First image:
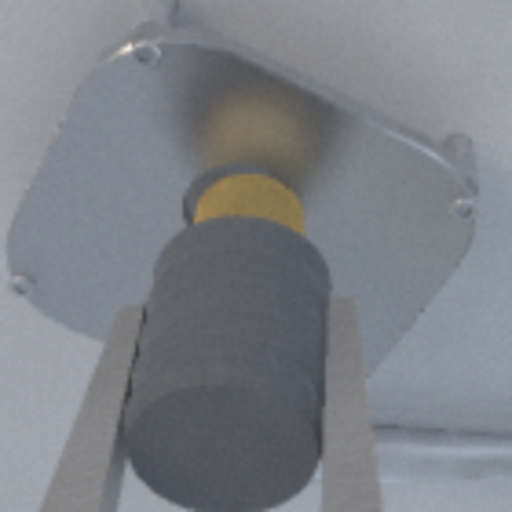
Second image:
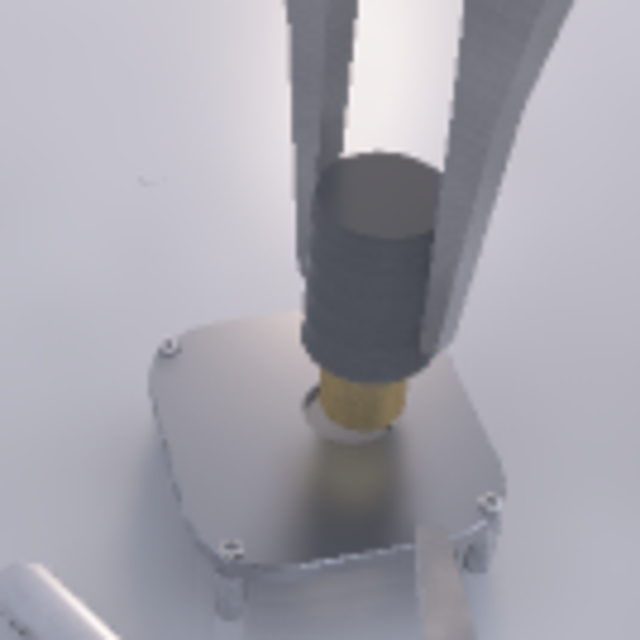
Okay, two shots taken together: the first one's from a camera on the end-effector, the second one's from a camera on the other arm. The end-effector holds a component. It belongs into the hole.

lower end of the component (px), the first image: (251, 216)
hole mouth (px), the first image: (240, 212)
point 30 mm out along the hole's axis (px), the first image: (222, 353)
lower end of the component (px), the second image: (361, 401)
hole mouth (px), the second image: (349, 409)
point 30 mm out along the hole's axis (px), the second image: (363, 280)
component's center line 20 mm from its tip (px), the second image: (371, 316)
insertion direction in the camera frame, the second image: [-0.06, 0.65, 0.76]
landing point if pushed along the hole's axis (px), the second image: (360, 411)
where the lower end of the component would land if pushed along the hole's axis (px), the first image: (252, 206)
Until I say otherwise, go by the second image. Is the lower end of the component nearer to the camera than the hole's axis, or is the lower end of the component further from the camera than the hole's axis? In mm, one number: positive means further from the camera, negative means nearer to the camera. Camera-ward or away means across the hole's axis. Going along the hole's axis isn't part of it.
-0.2
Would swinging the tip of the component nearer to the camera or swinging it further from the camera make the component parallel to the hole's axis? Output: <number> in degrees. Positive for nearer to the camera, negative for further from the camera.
0
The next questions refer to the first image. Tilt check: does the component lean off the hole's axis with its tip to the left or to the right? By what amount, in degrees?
0°
